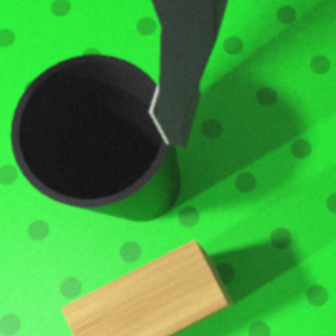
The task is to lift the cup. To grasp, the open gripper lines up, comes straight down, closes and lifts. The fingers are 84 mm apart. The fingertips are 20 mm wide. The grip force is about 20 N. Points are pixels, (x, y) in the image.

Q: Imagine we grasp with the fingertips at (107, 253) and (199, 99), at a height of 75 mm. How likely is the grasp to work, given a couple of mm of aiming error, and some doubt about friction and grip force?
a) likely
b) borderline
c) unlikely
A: b
